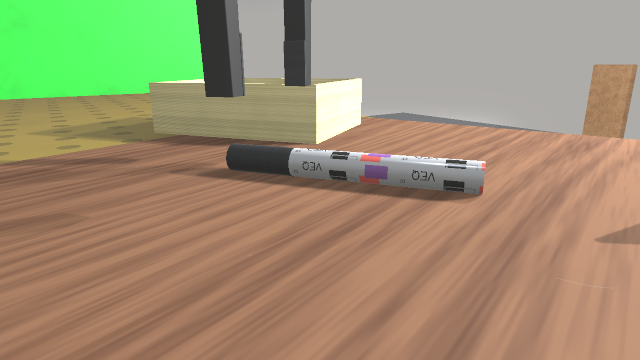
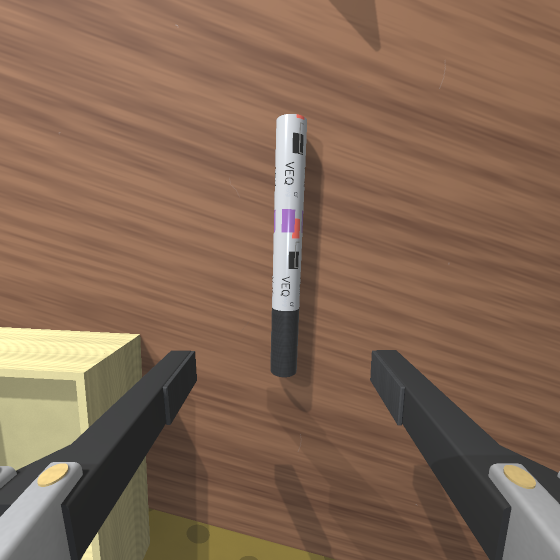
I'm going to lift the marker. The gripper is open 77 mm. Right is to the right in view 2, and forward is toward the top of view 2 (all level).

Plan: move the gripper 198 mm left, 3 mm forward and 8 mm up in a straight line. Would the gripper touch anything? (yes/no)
no
